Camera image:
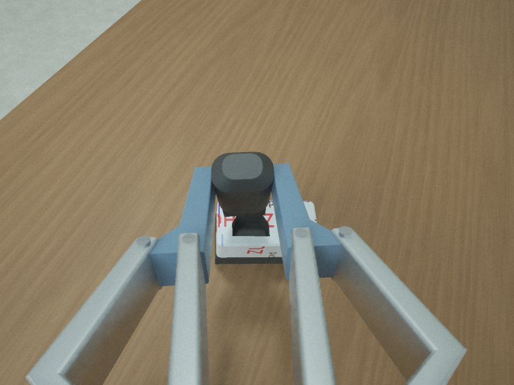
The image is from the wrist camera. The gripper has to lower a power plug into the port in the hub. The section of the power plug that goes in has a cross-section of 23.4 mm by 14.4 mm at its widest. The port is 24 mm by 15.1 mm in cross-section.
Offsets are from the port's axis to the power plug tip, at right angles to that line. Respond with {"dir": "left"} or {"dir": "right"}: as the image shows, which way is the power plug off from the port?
{"dir": "left"}

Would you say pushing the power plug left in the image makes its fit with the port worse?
Yes

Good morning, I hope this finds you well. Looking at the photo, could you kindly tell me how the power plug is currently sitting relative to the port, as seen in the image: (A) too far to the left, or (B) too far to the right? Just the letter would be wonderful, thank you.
A

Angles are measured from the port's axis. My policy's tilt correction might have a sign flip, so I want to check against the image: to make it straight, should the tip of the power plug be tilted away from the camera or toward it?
The tip should be tilted toward the camera.

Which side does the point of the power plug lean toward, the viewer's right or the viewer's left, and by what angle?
The viewer's right, 4°

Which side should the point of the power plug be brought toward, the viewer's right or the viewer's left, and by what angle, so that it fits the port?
The viewer's left, 4°

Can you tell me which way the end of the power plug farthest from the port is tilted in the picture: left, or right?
Left
